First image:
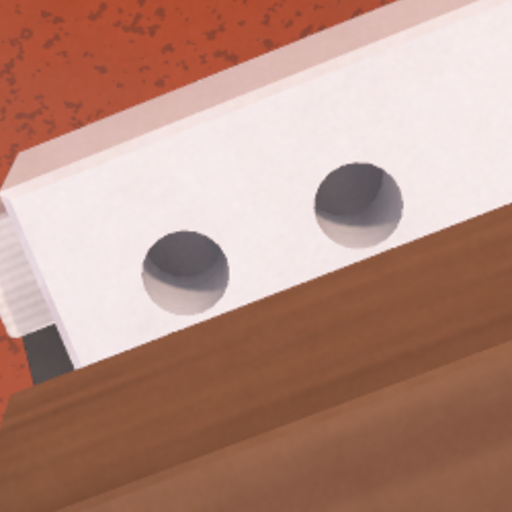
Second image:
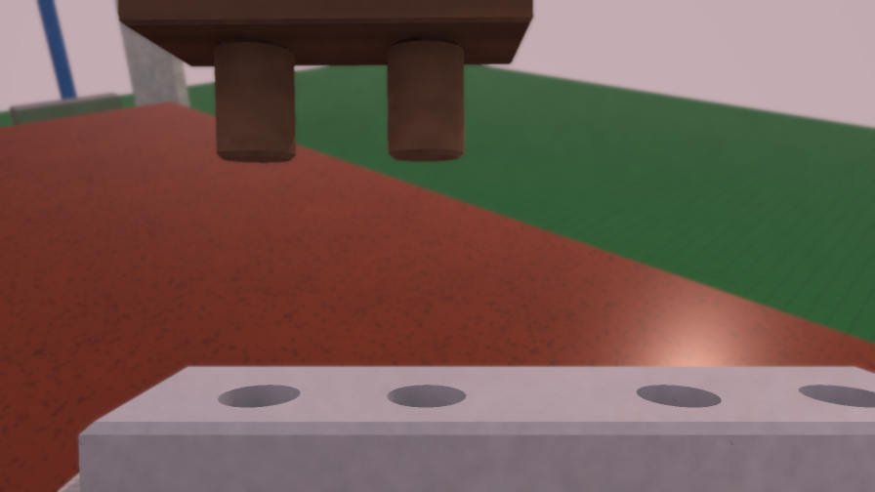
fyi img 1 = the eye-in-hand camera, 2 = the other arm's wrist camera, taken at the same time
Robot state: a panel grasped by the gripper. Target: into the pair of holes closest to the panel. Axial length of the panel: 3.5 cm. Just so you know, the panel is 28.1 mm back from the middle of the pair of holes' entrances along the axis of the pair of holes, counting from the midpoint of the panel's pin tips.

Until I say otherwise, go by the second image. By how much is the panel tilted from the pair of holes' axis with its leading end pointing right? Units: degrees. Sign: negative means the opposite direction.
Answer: 0.4
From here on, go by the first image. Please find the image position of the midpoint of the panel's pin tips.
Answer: (297, 335)
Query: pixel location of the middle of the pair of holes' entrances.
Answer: (271, 239)
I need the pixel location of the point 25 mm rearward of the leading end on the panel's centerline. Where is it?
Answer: (334, 477)
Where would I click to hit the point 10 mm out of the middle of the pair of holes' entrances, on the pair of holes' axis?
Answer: (279, 269)
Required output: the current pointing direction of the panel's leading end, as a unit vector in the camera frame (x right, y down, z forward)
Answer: [0.04, -0.11, 0.99]
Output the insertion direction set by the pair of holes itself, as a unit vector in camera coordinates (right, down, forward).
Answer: [0.04, -0.11, 0.99]
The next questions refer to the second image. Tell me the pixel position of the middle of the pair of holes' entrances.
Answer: (343, 395)
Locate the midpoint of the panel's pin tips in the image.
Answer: (341, 159)
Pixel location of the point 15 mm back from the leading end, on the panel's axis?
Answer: (339, 29)
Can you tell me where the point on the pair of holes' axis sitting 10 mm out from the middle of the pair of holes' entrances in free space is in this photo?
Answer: (342, 312)
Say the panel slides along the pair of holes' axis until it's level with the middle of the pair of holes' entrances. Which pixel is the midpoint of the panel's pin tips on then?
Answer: (343, 395)
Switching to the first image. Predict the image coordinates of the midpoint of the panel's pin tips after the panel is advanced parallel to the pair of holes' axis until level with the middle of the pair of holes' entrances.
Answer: (271, 238)
